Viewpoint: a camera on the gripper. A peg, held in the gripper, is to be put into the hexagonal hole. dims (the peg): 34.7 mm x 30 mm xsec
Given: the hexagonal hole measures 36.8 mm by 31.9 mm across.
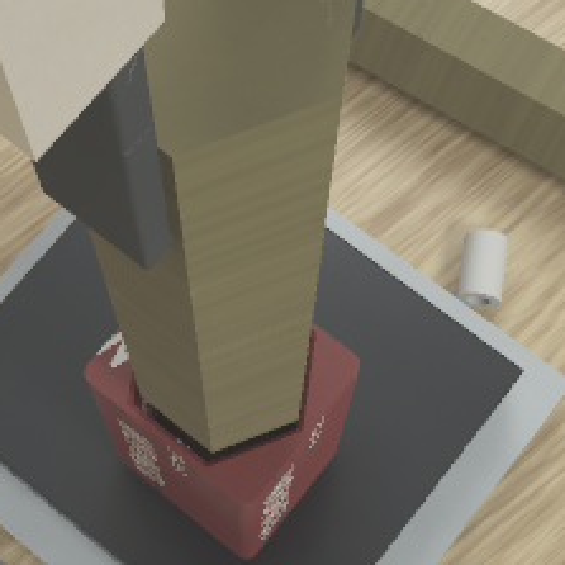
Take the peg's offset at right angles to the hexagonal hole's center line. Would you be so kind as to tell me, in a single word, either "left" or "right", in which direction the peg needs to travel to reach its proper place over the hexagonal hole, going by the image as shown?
left
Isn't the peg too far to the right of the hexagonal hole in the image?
Yes
